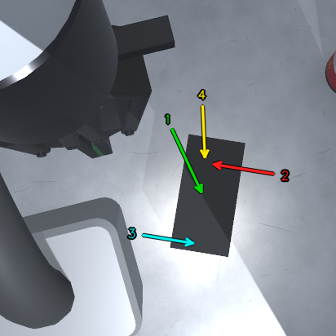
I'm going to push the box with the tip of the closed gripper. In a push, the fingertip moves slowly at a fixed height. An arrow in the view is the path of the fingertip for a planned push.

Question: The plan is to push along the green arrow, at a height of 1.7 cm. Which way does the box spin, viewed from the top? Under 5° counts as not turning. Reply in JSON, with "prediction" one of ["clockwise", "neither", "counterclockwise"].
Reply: {"prediction": "clockwise"}
